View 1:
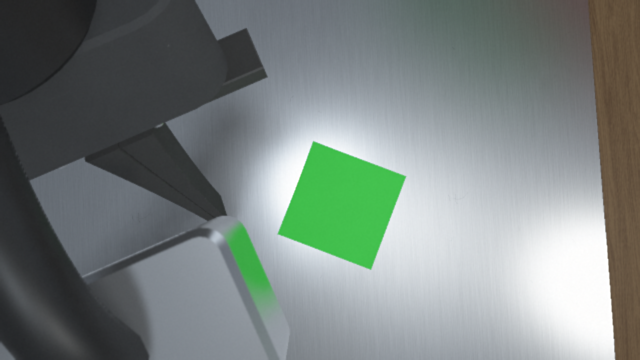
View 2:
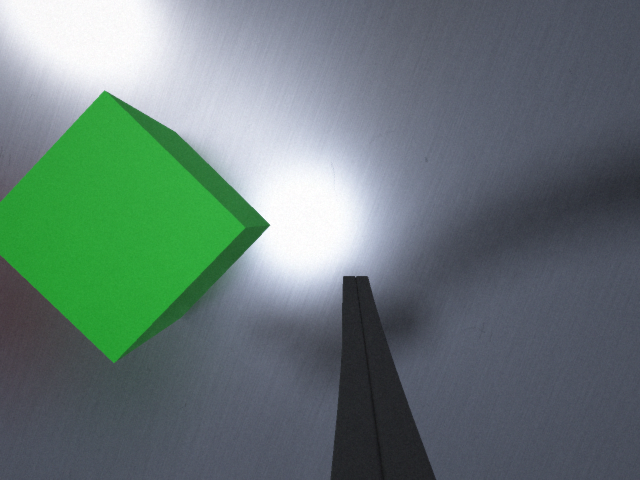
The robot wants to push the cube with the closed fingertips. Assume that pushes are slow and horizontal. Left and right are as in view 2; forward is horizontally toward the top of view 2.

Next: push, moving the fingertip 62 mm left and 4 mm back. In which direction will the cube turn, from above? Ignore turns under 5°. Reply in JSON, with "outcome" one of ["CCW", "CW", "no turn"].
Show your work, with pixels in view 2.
The push goes from [354, 294] to [172, 305].
In view 2, it goes mostly left.
The center of mass is at [150, 227]. Projected to the push's height, it's at [165, 226].
The push's line passes below the center of mass.
Pushing left, below the center of mass, turns it clockwise.
Answer: {"outcome": "CW"}

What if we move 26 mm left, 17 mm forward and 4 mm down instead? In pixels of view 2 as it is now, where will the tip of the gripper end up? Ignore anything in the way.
[279, 244]

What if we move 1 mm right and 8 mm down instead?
[355, 289]

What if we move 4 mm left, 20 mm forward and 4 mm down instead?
[343, 234]
